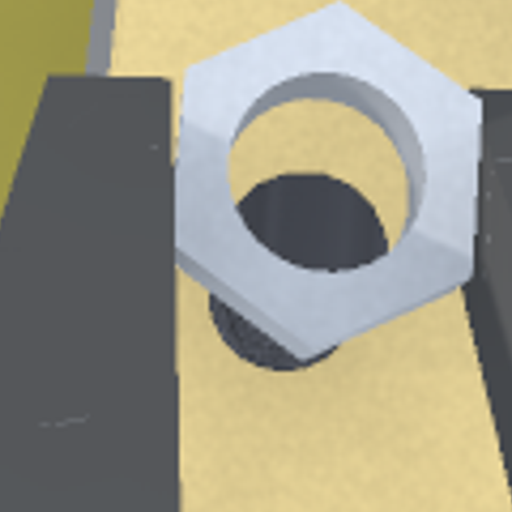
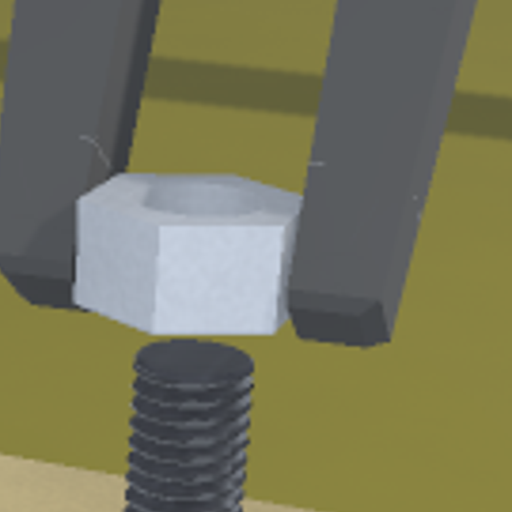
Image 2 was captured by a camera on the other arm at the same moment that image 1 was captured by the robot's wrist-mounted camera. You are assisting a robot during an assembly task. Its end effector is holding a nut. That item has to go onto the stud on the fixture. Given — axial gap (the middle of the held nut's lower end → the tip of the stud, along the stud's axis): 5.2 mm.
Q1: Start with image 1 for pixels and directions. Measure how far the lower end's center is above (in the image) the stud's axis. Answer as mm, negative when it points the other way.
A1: 2.9
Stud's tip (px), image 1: (307, 254)
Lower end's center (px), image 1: (315, 192)
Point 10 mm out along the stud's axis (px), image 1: (320, 233)
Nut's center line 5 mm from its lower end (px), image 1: (321, 180)
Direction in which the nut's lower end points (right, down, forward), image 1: [0.03, 0.35, 0.94]
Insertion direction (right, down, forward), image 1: [0.03, 0.35, 0.94]
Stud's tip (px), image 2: (194, 356)
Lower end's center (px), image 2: (190, 304)
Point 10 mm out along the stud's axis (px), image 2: (203, 236)
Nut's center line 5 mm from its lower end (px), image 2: (194, 243)
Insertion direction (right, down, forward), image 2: [-0.04, 0.93, 0.36]
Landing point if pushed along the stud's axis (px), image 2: (185, 367)
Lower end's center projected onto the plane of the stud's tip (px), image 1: (308, 204)

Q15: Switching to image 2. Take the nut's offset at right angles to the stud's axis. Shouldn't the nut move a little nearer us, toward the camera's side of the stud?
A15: No

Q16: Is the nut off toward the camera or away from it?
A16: toward
